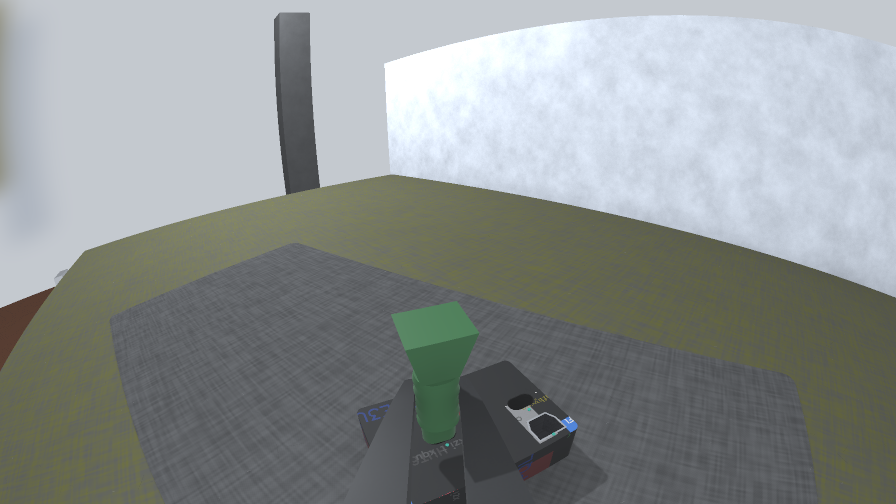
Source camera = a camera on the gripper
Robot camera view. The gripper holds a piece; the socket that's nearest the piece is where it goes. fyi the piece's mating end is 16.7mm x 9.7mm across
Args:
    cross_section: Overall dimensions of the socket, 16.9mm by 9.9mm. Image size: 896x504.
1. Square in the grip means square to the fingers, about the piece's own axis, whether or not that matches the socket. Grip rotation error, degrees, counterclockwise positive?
+18°

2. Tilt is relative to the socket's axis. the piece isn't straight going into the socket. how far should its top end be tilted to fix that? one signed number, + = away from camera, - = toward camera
+4°

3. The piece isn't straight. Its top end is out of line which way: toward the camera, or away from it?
toward

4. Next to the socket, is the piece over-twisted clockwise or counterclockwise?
clockwise

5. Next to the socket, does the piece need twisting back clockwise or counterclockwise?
counterclockwise

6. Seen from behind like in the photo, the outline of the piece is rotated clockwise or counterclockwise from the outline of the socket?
clockwise

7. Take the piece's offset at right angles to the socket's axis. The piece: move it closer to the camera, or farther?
Farther

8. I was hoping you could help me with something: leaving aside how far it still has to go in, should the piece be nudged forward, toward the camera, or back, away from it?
back

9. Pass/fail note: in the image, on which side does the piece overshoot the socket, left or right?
Left
